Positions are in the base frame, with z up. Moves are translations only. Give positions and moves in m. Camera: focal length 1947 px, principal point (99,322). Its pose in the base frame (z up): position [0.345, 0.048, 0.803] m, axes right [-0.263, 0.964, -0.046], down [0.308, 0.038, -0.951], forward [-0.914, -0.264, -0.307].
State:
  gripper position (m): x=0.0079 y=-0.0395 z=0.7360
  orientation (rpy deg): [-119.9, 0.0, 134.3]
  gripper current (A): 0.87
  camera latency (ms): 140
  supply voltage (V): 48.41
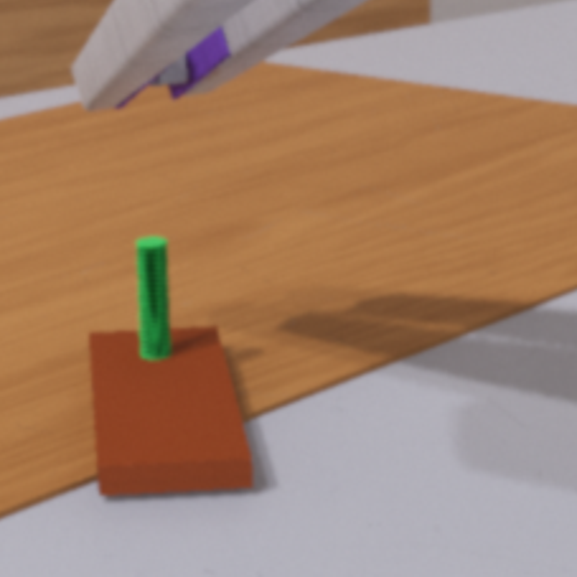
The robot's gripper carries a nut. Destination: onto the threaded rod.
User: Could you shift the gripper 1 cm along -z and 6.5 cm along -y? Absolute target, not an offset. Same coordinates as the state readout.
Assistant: x=0.0079 y=-0.1045 z=0.7260
